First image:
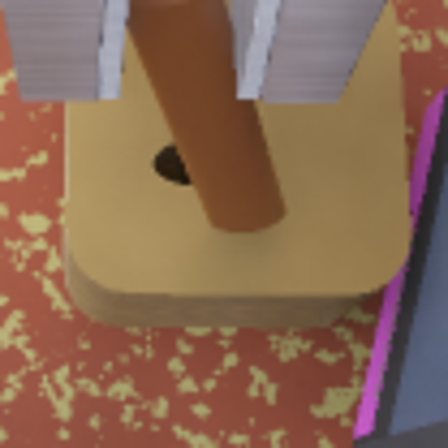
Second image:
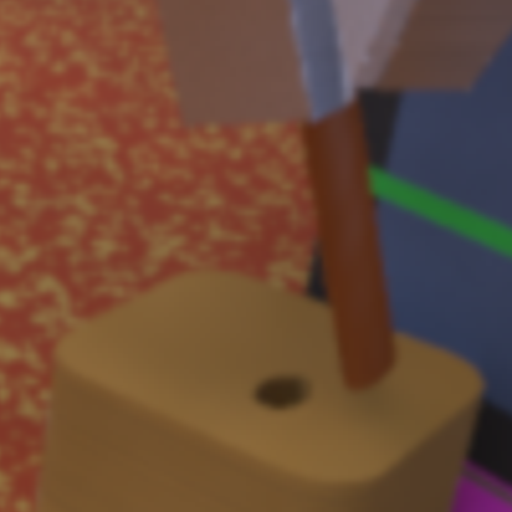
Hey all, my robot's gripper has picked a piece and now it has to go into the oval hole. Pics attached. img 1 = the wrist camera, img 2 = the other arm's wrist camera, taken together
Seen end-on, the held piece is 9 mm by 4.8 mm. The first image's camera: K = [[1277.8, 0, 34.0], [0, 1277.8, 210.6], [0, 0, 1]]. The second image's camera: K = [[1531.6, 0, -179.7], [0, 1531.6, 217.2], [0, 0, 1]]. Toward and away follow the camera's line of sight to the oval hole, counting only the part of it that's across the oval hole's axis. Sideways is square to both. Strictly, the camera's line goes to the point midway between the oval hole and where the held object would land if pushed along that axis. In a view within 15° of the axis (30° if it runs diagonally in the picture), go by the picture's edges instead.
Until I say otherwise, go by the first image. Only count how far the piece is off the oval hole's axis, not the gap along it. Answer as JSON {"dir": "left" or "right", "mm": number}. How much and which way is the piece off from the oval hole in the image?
{"dir": "right", "mm": 7.9}

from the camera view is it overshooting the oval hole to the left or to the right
to the right

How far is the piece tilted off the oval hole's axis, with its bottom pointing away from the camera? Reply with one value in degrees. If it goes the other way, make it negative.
-3

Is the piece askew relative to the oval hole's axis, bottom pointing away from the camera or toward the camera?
toward

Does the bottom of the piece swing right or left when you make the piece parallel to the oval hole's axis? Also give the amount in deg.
20 deg left

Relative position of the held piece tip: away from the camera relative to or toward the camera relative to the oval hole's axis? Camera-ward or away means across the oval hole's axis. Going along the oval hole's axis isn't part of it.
toward

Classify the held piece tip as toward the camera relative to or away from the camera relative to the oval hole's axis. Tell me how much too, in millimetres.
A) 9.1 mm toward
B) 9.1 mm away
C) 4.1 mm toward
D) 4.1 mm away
C
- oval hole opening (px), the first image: (194, 163)
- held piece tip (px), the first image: (246, 213)
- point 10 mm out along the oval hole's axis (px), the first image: (204, 138)
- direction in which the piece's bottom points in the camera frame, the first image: [0.29, 0.42, 0.86]
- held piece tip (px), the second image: (370, 367)
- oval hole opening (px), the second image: (284, 391)
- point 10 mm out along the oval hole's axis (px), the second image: (299, 315)
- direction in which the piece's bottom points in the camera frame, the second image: [0.29, 0.85, 0.45]
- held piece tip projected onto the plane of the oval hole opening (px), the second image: (362, 400)
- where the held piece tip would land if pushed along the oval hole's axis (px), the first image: (240, 222)

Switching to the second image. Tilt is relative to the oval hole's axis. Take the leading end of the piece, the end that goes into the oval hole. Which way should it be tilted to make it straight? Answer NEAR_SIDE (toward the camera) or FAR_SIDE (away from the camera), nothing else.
NEAR_SIDE
